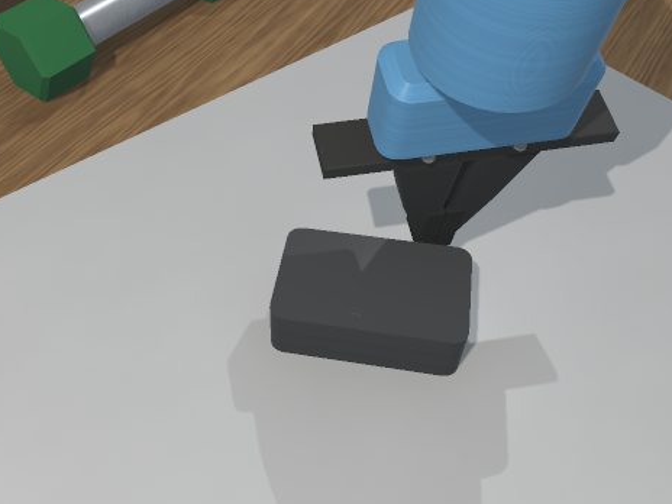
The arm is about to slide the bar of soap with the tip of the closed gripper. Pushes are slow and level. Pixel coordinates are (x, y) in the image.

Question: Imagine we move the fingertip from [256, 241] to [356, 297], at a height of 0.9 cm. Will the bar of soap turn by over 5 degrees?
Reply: No
